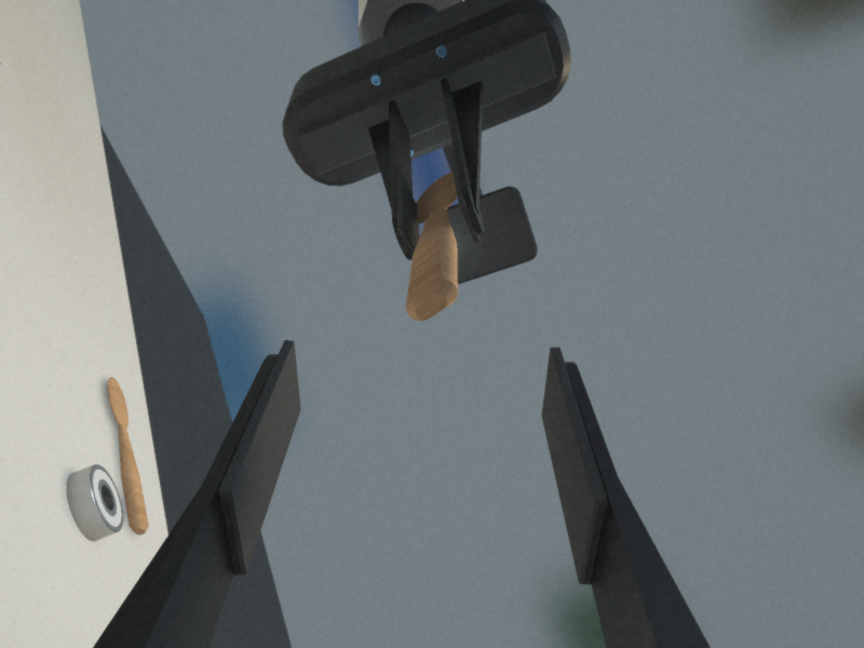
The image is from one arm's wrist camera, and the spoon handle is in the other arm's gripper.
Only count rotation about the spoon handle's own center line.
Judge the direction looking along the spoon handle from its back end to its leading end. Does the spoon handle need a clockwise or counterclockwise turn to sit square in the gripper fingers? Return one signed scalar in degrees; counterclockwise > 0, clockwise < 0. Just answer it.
16
